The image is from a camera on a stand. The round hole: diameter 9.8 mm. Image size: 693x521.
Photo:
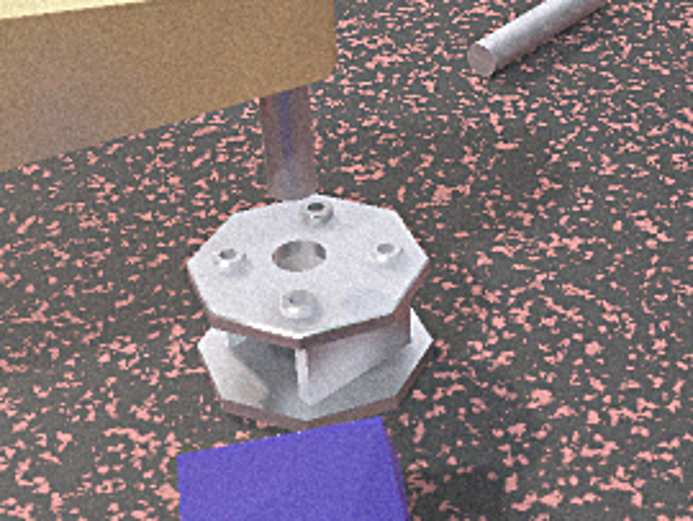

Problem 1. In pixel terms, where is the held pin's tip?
(292, 187)
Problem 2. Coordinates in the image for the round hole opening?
(299, 255)
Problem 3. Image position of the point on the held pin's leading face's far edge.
(291, 174)
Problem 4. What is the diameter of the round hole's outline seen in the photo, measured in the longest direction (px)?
55
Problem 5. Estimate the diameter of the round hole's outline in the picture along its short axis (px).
31
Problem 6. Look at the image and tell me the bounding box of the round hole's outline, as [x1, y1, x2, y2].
[272, 240, 326, 271]
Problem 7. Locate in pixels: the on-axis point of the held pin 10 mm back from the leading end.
(288, 139)
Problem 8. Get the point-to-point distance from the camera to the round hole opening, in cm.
28.4 cm
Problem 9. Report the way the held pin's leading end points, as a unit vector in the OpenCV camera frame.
[0.00, 0.82, 0.57]
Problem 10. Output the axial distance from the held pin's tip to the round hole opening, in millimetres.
14.0
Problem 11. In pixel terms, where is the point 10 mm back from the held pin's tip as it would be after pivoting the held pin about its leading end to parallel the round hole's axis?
(288, 139)
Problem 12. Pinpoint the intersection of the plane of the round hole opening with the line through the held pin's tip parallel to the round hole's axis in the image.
(298, 252)
